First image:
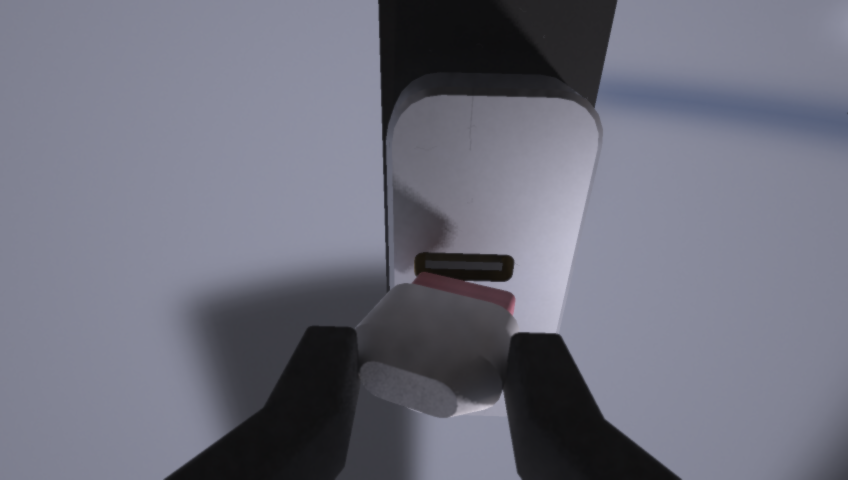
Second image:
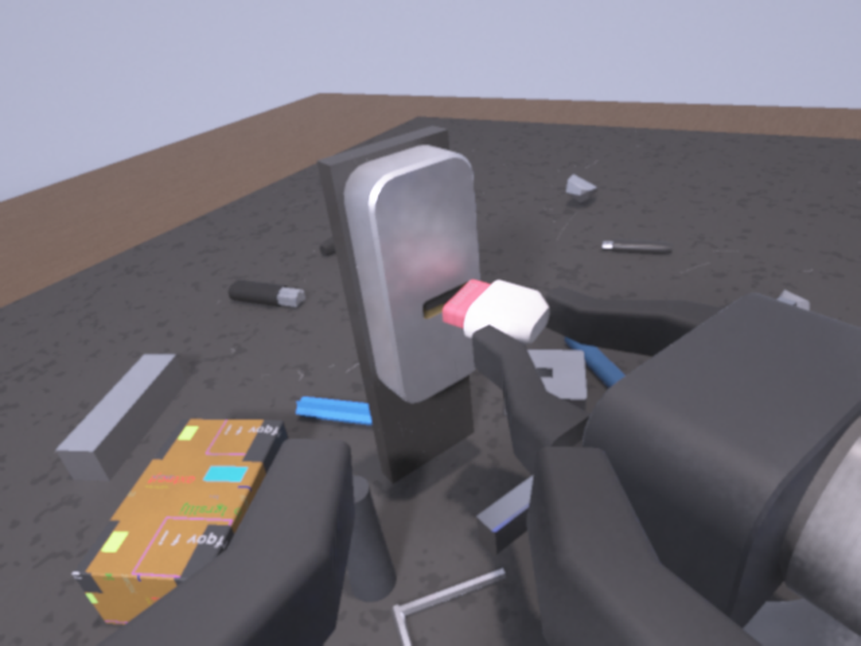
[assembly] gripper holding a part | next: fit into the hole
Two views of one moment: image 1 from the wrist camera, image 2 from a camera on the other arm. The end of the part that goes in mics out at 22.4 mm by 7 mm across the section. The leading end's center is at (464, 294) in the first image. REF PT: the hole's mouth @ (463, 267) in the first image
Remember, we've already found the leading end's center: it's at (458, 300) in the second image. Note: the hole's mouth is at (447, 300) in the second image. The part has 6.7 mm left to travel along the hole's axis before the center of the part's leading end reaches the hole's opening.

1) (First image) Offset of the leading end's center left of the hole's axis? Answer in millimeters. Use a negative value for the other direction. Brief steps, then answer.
Leading end at (464, 294), hole at (463, 267)
Gap along the axis ≈ 6.7 mm
Pushed straight in, it lands at (462, 276)
Its miss has a component of 1.9 px left
Scale that way ≈ 4.3 px/mm
Offset = 1.9 / 4.3 = 0.4 mm
Final answer: 0.4

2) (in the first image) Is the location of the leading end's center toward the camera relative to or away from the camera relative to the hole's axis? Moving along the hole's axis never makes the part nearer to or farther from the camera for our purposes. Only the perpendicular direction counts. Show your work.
The first image: leading end at (464, 294), hole at (463, 267)
The second image: leading end at (458, 300), hole at (447, 300)
Let g be the gap along the axis, d the offset away from the first image's camera, and s the offset to the right in the first image
s ≈ -0.4 mm
In the first image it looks 6.0 mm out along the axis: 0.56 g + 0.83 d = 6.0
In the second image it looks 3.5 mm out along the axis: 0.71 g - 0.56 d - 0.42 s = 3.5
Solving: g = 6.8 mm, d = 2.7 mm
Final answer: Away

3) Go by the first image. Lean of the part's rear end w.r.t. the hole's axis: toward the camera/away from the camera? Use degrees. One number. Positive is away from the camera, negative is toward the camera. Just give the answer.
-9

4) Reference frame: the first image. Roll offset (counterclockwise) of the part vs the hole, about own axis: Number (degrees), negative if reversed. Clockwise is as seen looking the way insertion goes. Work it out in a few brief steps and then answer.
Across its leading end, its midline runs from (417, 283) to (514, 306)
Matched to the hole, that would run from (417, 283) to (514, 306)
So it's rolled about 0°
Final answer: 0

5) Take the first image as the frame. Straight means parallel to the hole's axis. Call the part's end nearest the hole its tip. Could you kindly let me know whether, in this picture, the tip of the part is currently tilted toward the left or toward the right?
The tip is tilted toward the right.

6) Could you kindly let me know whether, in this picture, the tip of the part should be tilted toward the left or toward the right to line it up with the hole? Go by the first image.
The tip should be tilted toward the left.
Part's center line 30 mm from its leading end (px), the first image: (410, 383)
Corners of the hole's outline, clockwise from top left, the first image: (414, 251), (515, 254), (511, 282), (414, 279)
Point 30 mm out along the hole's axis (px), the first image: (473, 364)
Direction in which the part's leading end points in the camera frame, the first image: [0.37, -0.38, 0.85]
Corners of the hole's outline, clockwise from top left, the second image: (421, 303), (470, 279), (471, 297), (423, 321)
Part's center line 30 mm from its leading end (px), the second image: (535, 324)
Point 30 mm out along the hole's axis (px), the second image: (502, 331)
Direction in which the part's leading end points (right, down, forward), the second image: [-0.85, -0.29, 0.44]
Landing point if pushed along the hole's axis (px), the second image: (446, 293)
